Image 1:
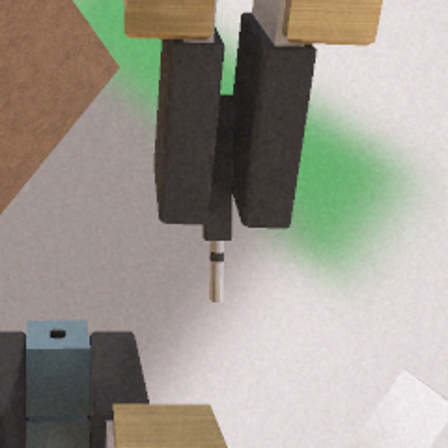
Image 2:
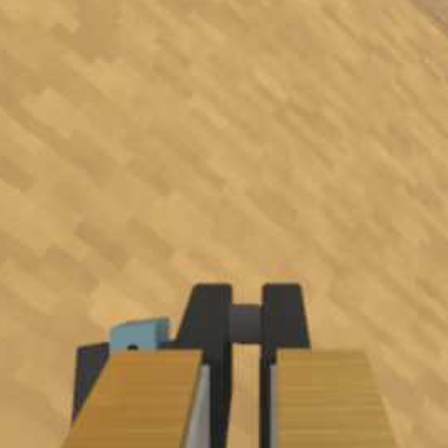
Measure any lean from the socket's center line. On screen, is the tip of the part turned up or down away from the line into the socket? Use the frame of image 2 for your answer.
down
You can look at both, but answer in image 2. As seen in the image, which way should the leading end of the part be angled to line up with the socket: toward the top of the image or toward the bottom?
top
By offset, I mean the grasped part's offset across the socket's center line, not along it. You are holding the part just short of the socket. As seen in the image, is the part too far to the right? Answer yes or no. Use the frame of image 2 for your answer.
Yes
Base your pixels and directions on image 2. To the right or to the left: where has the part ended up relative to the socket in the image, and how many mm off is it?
To the right, 34 mm
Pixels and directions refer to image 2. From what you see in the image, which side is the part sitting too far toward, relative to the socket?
The right
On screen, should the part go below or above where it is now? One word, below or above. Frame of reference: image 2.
below
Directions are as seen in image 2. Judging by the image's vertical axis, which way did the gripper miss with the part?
Up
